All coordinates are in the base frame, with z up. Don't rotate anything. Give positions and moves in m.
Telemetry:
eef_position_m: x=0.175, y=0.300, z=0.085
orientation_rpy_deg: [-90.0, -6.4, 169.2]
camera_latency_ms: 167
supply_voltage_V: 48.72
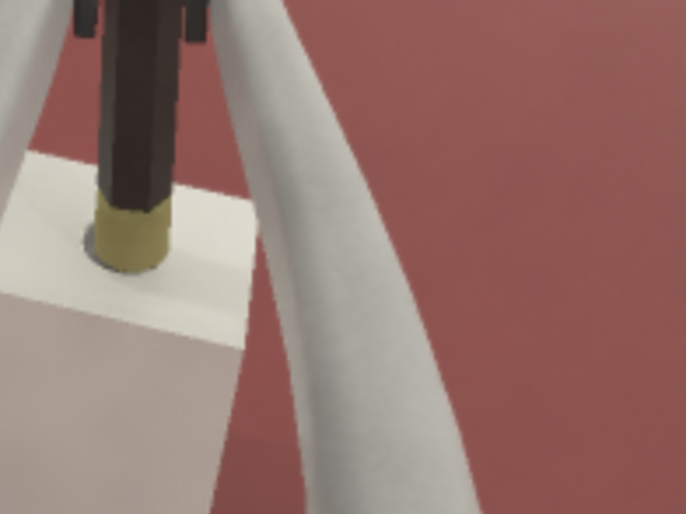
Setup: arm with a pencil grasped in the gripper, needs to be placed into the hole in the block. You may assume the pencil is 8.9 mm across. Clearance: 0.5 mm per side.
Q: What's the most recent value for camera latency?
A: 167 ms

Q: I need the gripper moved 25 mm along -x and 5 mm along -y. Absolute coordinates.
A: x=0.150, y=0.295, z=0.085
